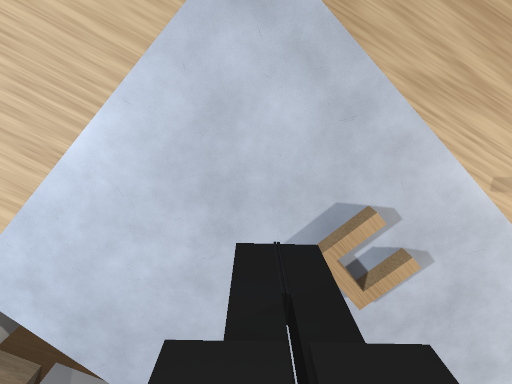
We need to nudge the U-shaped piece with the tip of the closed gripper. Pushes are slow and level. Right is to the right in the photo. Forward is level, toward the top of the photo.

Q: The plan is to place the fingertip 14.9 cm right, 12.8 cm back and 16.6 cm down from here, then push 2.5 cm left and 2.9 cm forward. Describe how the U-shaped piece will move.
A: It slides, and turns counterclockwise by about 10° (seen from above).
